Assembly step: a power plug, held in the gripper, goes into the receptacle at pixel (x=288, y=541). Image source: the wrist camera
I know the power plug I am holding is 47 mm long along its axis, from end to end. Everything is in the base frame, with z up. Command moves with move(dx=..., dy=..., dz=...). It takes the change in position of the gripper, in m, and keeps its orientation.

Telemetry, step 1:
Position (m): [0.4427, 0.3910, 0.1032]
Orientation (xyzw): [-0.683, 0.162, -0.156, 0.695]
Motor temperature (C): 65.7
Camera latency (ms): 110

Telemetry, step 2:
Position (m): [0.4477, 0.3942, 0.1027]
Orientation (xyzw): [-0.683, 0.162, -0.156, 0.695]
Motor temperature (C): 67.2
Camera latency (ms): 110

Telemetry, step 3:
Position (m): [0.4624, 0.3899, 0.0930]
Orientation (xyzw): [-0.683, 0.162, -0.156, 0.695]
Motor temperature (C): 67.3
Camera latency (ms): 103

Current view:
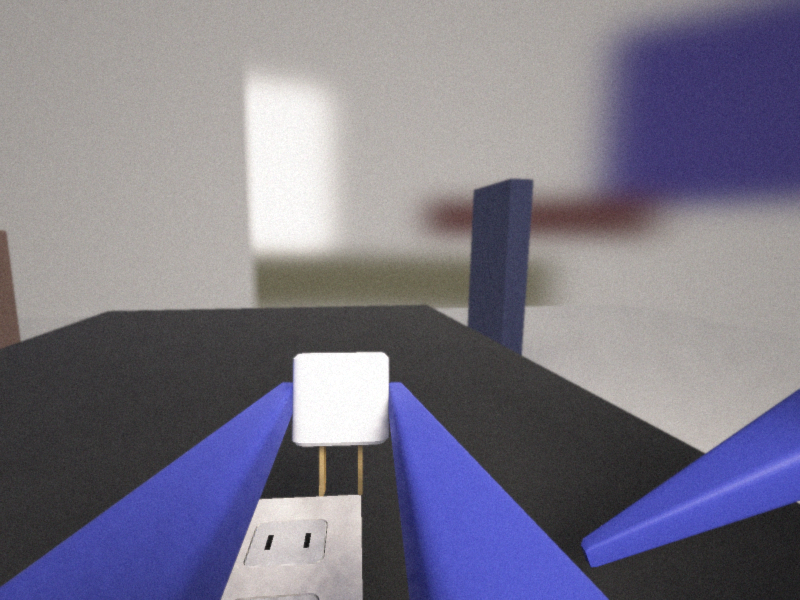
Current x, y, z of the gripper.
[0.4624, 0.3899, 0.0930]
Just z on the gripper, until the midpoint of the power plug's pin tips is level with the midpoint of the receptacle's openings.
move(dx=0.0000, dy=0.0000, dz=-0.0169)
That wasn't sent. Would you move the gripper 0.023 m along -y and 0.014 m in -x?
move(dx=-0.0140, dy=-0.0230, dz=0.0000)
